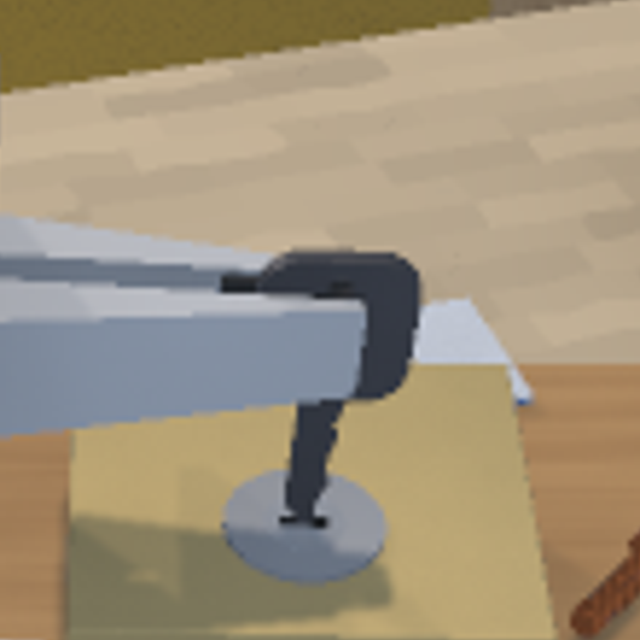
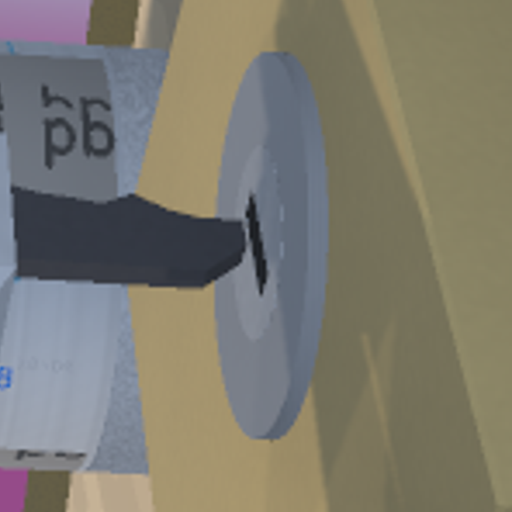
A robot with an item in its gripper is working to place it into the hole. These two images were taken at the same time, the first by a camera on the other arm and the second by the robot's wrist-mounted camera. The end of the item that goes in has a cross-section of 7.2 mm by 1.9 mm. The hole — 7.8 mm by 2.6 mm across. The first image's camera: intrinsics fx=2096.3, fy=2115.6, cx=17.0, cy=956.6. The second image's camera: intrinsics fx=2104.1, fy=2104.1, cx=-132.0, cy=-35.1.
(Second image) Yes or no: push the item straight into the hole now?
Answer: Yes. It's lined up and straight, so guide it straight in.
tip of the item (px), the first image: (304,517)
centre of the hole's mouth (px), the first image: (304,521)
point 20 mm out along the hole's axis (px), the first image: (319,418)
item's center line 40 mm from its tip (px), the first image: (338,300)
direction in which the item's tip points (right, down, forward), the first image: [-0.01, 0.61, 0.79]
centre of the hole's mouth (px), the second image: (256,242)
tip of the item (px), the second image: (242,241)
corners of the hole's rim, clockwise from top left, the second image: (253,187), (269,275), (260,300), (245,212)
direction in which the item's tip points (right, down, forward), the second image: [1.00, 0.07, 0.05]
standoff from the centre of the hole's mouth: 1.1 mm
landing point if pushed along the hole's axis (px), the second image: (257,242)
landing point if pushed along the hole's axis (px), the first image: (303,522)
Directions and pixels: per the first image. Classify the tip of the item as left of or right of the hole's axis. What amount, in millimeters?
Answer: left, 0.1 mm
